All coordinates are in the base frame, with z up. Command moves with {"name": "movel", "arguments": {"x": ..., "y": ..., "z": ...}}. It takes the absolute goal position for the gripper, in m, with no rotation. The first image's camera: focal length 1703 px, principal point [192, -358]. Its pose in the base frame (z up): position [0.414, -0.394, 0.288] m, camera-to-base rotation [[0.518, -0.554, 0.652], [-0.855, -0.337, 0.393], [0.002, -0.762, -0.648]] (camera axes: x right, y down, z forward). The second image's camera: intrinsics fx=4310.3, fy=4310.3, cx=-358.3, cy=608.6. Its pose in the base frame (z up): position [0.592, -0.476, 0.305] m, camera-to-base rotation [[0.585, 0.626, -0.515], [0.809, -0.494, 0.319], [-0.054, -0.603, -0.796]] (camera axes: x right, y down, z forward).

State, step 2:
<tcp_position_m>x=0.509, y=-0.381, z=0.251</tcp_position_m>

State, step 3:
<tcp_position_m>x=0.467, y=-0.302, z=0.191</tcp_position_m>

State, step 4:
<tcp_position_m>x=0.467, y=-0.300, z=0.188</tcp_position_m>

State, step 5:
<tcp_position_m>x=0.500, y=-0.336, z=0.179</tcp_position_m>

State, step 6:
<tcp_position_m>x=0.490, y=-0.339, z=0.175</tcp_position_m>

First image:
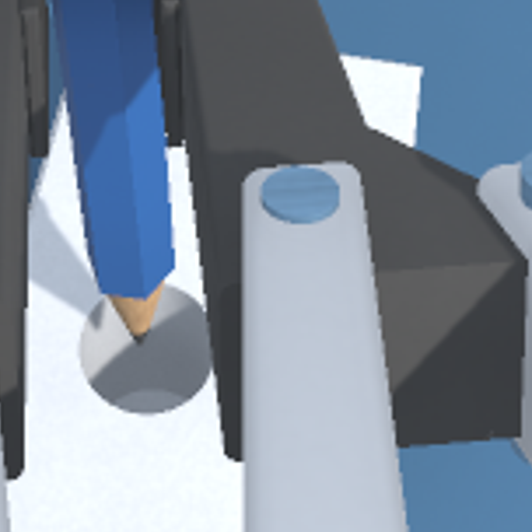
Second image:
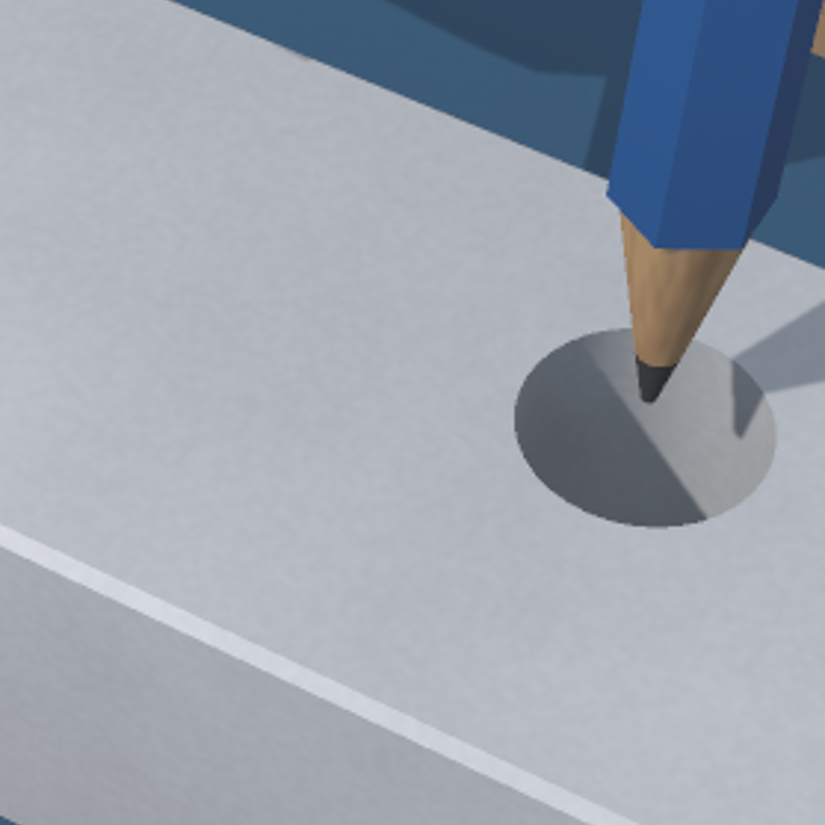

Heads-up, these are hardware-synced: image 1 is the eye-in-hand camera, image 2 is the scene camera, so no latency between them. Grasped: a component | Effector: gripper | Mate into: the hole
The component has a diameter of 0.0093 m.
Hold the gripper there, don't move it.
{"name": "movel", "arguments": {"x": 0.490, "y": -0.339, "z": 0.175}}
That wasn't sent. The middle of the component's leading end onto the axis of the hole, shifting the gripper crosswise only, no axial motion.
{"name": "movel", "arguments": {"x": 0.491, "y": -0.340, "z": 0.175}}
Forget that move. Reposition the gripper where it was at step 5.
{"name": "movel", "arguments": {"x": 0.500, "y": -0.336, "z": 0.179}}
